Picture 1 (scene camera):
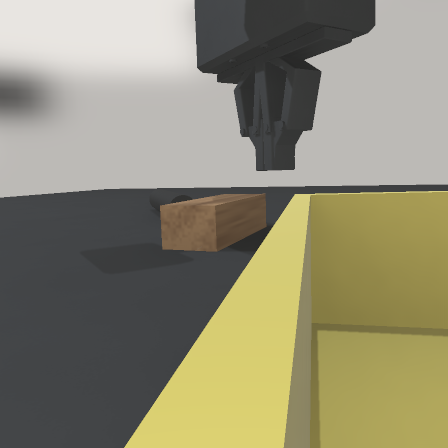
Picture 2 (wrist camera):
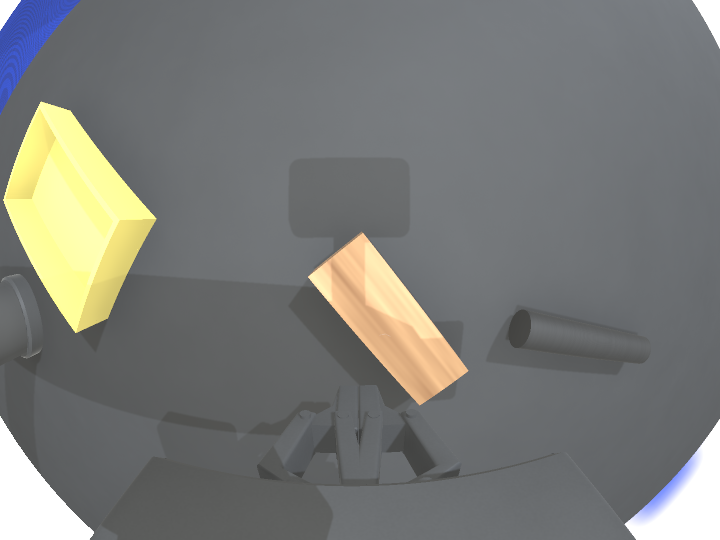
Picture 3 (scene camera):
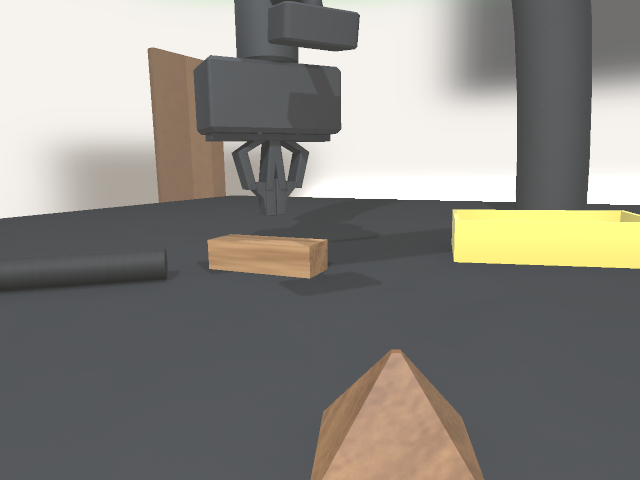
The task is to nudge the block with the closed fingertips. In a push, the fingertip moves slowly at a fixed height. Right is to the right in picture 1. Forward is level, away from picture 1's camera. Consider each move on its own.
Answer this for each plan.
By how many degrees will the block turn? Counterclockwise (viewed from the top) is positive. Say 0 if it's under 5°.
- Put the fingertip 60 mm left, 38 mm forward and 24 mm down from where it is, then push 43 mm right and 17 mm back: -42
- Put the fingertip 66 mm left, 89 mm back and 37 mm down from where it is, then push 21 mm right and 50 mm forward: 0
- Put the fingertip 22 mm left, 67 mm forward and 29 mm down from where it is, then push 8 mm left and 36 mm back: 0
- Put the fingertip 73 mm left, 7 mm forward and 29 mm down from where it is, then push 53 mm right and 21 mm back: 52
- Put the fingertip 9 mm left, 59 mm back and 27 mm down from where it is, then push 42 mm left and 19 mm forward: -28
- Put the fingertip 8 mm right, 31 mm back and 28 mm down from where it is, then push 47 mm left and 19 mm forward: -33
